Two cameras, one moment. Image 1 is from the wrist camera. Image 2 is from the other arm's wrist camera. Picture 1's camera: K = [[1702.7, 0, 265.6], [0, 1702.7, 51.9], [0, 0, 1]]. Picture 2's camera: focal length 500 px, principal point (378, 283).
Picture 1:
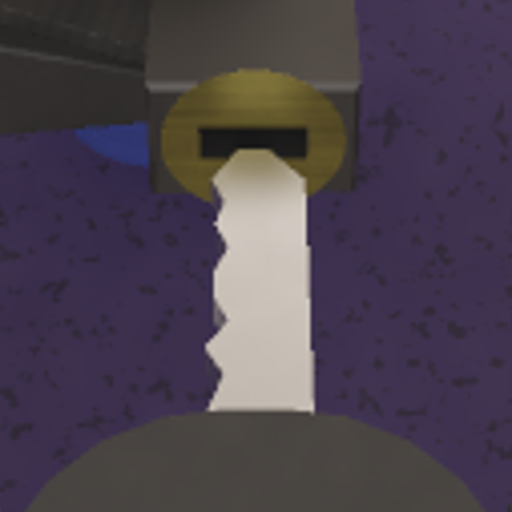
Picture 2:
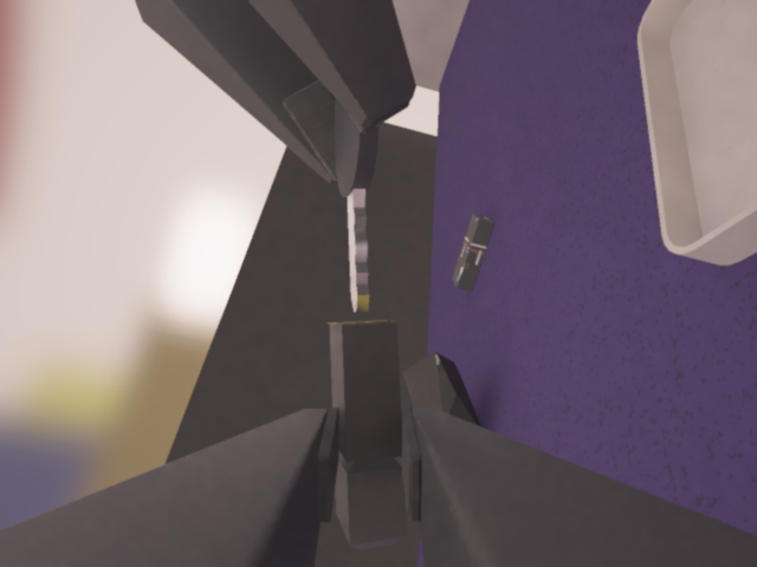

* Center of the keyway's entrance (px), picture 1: (253, 142)
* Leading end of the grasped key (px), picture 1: (253, 162)
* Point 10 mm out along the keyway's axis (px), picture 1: (253, 245)
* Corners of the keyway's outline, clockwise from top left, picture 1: (198, 126), (308, 126), (307, 158), (199, 159)
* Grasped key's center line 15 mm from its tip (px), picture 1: (253, 326)
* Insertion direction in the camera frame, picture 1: [-0.01, -0.62, 0.79]
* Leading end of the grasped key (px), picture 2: (360, 311)
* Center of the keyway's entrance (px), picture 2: (361, 322)
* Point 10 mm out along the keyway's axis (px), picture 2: (359, 270)
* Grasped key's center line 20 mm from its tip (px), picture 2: (357, 208)
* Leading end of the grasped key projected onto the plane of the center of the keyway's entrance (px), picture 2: (361, 322)
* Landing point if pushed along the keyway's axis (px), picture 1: (253, 142)
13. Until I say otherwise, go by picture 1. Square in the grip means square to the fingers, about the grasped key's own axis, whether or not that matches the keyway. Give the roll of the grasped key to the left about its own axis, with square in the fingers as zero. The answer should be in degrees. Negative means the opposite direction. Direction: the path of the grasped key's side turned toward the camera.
0
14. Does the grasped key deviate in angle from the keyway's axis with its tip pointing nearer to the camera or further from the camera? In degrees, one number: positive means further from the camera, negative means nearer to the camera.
0
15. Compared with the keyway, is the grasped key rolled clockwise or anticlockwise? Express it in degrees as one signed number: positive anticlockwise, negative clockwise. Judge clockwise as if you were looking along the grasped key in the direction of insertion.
0
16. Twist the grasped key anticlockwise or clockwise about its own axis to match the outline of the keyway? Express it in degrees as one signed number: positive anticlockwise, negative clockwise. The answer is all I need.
0
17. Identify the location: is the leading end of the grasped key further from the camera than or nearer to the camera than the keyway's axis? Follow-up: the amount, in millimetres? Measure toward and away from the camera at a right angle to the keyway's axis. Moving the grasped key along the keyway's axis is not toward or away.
0.0 mm
